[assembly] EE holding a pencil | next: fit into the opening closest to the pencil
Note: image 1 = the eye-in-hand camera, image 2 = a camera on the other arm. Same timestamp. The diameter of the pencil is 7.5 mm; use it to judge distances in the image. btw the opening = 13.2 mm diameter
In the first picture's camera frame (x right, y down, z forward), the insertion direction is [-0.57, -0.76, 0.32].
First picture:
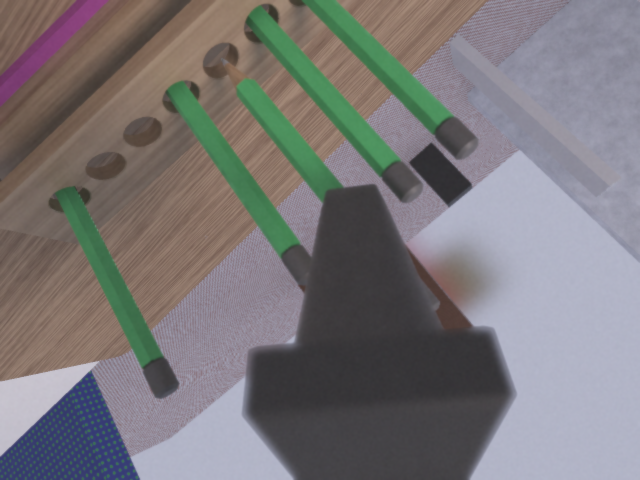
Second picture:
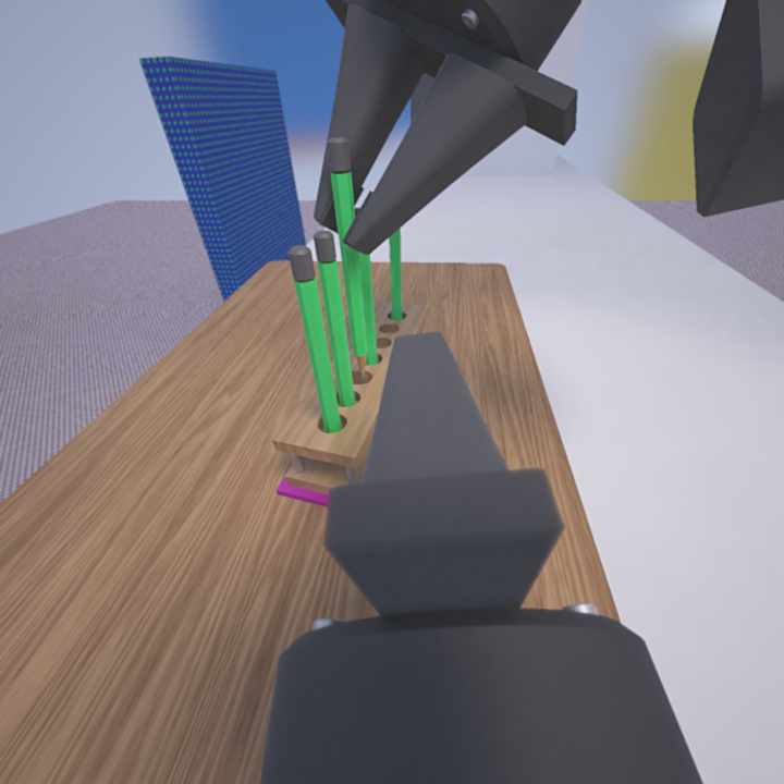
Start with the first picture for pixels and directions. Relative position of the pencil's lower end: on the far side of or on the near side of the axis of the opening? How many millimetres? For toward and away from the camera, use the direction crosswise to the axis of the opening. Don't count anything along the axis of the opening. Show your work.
The first picture: leading end at (221, 58), opening at (221, 61)
The second picture: leading end at (363, 376), opening at (359, 376)
Let g be the gap along the axis, d the offset away from the first picture's camera, and s the offset to the right in the first picture
s ≈ 0.7 mm
In the first picture it looks -0.6 mm out along the axis: 0.71 g + 0.71 d = -0.6
In the second picture it looks 1.7 mm across the axis (right is positive): -0.9 d - 0.44 s = 1.7
Solving: g = 1.4 mm, d = -2.2 mm
=> 2.2 mm to the near side
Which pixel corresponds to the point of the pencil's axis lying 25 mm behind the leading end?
(262, 108)
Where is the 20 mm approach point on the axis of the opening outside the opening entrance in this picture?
(252, 100)
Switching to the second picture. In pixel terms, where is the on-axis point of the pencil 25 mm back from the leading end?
(358, 334)
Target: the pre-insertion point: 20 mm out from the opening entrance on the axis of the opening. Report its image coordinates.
(356, 344)
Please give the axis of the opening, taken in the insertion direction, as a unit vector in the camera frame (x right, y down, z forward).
[0.03, 0.78, 0.63]
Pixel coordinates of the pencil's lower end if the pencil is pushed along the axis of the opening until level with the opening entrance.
(363, 378)
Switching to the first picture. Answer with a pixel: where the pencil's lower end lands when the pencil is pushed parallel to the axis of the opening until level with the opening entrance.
(219, 56)
